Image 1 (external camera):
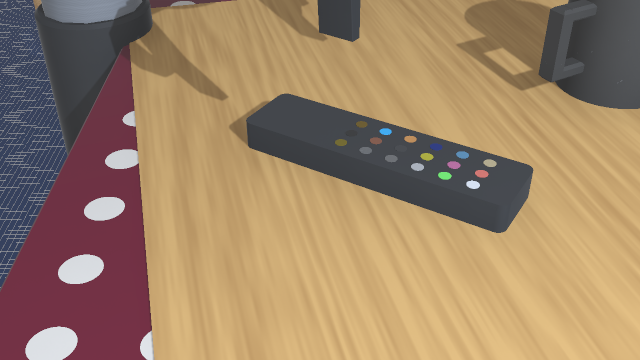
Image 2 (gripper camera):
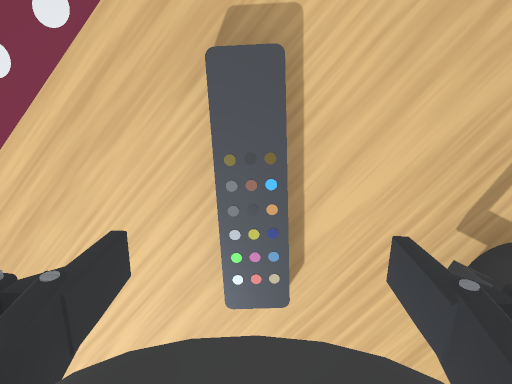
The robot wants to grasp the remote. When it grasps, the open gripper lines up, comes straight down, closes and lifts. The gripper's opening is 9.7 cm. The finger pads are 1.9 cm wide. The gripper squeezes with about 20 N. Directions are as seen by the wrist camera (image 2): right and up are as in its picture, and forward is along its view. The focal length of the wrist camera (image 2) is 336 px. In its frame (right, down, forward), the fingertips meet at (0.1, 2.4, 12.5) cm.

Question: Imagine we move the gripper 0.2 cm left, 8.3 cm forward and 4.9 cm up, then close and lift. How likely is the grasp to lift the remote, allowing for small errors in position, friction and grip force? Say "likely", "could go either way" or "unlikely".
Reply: likely

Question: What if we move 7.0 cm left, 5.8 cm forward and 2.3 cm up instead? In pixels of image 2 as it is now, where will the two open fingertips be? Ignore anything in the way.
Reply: (41, 191) and (218, 194)

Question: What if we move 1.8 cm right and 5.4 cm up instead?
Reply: (177, 109) and (437, 113)

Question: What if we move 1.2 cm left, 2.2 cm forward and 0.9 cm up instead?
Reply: (121, 224) and (342, 229)

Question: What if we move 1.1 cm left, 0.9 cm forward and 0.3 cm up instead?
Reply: (109, 243) and (351, 247)

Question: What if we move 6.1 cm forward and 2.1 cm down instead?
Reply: (170, 272) and (345, 275)

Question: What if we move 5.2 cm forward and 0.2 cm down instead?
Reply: (166, 239) and (349, 243)

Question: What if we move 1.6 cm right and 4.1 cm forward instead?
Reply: (191, 239) and (388, 242)

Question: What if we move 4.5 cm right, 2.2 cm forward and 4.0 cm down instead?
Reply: (249, 335) and (472, 340)
